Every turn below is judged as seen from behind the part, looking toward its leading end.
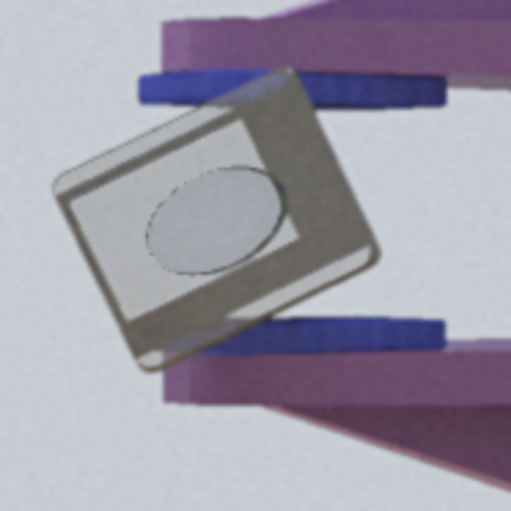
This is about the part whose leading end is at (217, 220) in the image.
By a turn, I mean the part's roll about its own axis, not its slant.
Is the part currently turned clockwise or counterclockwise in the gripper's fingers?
Clockwise
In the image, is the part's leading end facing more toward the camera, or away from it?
Toward
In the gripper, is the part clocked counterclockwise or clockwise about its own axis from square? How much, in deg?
Clockwise, 26 deg
